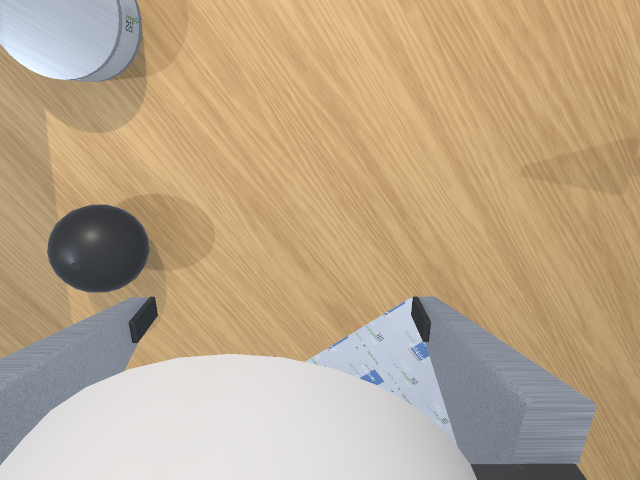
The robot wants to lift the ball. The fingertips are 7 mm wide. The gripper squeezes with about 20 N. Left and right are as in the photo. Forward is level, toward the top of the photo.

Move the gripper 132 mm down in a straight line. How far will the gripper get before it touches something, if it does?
All the way
